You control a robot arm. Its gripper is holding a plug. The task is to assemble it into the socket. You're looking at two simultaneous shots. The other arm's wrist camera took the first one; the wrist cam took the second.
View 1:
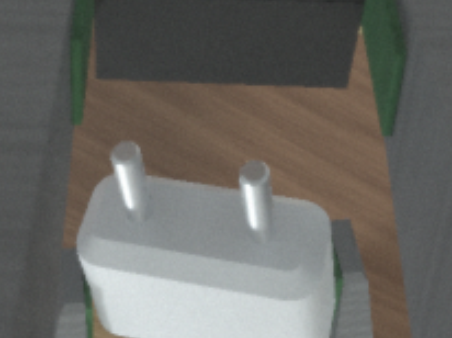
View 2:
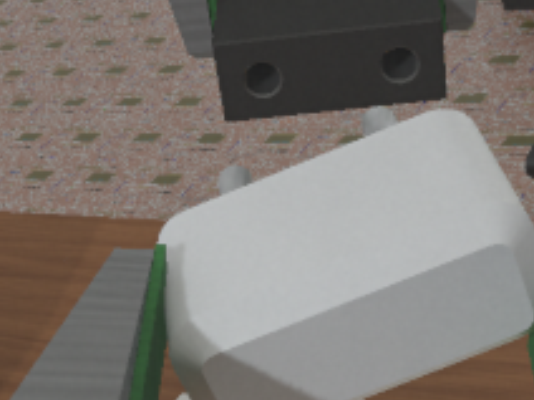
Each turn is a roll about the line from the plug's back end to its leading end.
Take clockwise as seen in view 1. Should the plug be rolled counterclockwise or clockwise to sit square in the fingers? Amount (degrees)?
23° counterclockwise

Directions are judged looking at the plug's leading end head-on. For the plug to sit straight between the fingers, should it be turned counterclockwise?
yes

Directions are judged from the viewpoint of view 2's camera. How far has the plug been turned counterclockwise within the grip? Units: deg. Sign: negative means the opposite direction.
23

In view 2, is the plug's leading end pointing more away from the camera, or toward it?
away
